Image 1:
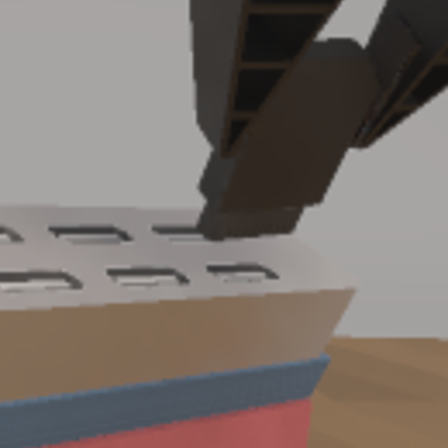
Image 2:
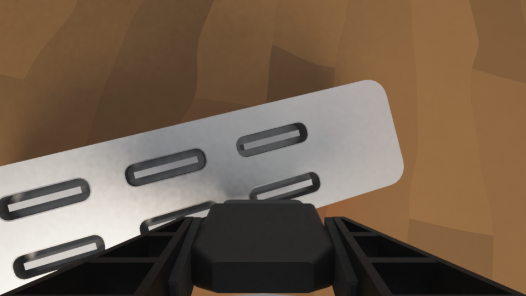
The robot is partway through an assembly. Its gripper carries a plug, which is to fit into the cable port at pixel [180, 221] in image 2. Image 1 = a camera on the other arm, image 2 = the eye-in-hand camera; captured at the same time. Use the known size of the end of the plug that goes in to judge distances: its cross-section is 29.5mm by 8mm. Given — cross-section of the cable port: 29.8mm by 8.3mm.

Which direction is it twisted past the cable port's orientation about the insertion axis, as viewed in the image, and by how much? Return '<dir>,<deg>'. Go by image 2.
clockwise,14

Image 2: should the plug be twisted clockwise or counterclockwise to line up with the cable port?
counterclockwise

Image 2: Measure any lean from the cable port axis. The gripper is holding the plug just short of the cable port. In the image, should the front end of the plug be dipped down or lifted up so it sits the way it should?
down

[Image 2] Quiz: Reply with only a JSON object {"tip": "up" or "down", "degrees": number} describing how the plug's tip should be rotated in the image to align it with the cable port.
{"tip": "down", "degrees": 10}

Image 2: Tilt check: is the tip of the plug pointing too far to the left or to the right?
right

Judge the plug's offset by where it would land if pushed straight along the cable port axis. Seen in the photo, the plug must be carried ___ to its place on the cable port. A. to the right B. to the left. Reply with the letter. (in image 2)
B

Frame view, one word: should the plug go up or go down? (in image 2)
down
